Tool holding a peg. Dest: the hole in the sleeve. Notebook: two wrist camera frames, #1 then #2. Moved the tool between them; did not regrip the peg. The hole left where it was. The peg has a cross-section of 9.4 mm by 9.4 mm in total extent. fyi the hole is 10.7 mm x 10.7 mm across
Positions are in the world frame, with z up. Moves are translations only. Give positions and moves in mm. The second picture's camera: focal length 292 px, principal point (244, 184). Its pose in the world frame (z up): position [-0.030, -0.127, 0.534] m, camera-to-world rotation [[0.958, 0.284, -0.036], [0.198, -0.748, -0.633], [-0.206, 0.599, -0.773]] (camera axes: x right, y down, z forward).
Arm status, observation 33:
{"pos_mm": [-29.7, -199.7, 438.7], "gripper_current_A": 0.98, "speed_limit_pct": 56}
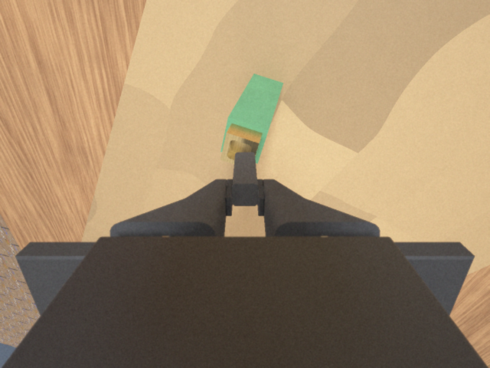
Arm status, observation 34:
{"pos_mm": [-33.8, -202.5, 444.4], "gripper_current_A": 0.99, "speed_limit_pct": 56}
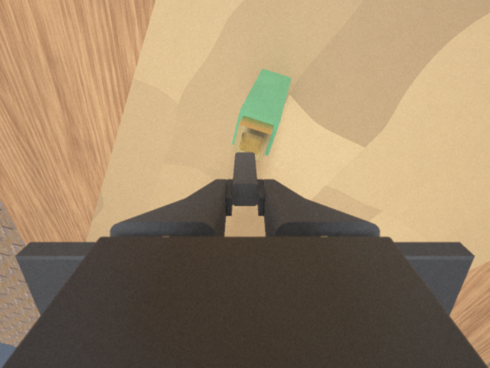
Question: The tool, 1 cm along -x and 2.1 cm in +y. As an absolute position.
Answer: [-43.8, -181.5, 444.4]
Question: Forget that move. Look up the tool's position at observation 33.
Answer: [-29.7, -199.7, 438.7]
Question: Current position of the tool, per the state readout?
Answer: [-33.8, -202.5, 444.4]
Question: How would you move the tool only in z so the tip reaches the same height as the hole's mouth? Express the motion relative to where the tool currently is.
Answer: [0.0, 0.0, -8.6]
